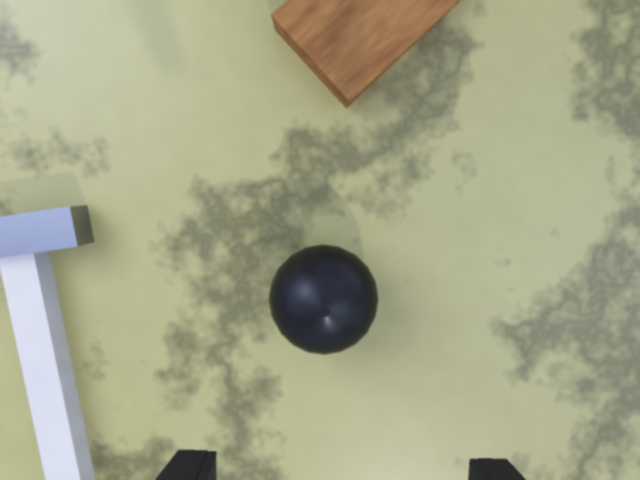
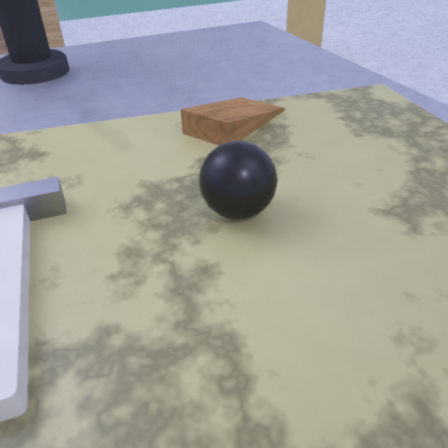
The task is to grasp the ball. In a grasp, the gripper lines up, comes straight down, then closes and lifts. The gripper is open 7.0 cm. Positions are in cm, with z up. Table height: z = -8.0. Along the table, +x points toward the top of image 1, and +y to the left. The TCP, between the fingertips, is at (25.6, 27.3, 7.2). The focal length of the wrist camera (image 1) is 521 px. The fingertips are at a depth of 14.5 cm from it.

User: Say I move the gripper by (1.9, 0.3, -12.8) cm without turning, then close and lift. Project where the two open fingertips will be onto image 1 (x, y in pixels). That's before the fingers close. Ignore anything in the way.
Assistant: (257, 299) and (392, 303)

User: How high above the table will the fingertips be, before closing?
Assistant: 2.4 cm

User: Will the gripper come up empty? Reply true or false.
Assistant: false

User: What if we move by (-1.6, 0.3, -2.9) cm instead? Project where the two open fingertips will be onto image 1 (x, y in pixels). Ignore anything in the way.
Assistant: (225, 464) and (432, 470)

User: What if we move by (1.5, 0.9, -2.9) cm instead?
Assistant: (206, 377) and (418, 384)

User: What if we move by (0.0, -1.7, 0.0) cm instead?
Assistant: (278, 466) and (529, 473)

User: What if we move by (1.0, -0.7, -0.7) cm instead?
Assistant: (245, 421) and (486, 428)

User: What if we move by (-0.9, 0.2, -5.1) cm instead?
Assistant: (237, 416) and (423, 421)
